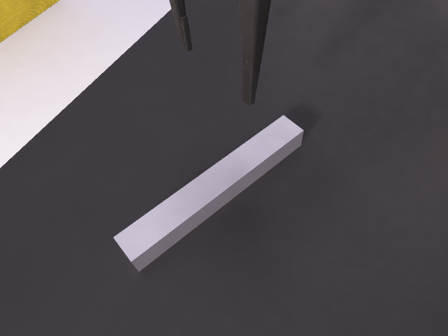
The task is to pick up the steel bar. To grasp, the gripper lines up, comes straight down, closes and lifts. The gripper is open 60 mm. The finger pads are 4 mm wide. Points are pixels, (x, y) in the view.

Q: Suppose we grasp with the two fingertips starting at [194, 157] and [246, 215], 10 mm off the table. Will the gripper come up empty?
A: No.
